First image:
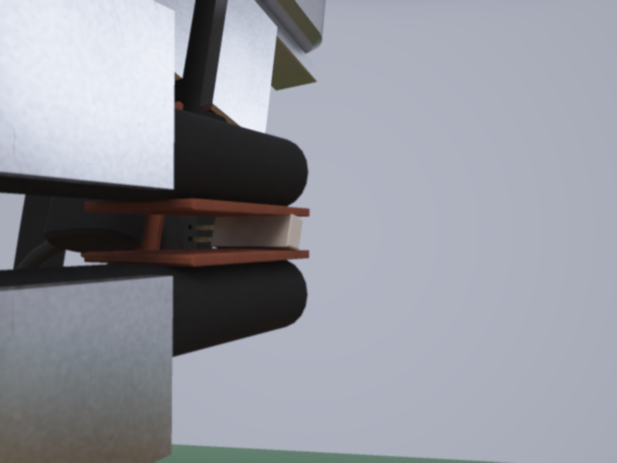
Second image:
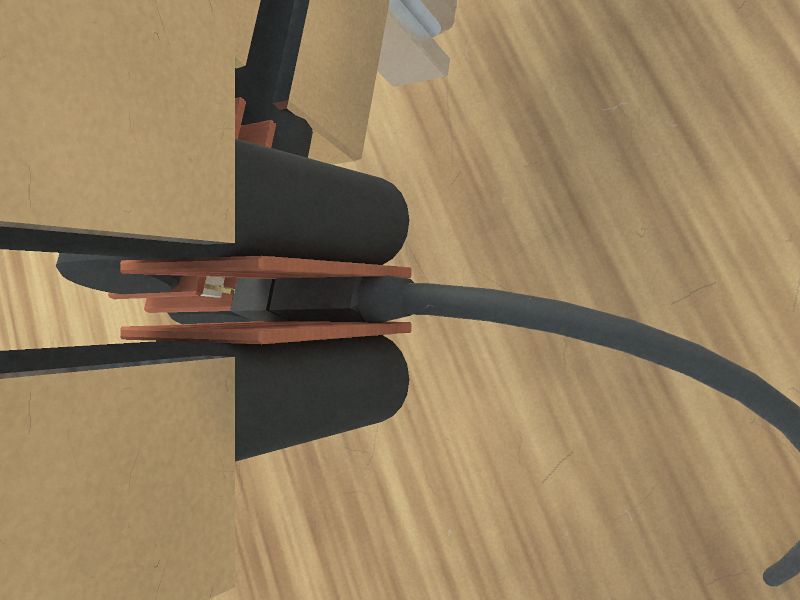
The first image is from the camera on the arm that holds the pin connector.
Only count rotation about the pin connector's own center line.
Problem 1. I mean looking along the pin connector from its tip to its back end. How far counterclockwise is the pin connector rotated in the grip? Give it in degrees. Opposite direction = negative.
13

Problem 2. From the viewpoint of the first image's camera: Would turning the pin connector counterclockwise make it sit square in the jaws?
Yes

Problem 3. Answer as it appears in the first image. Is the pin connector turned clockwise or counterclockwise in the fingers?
Clockwise
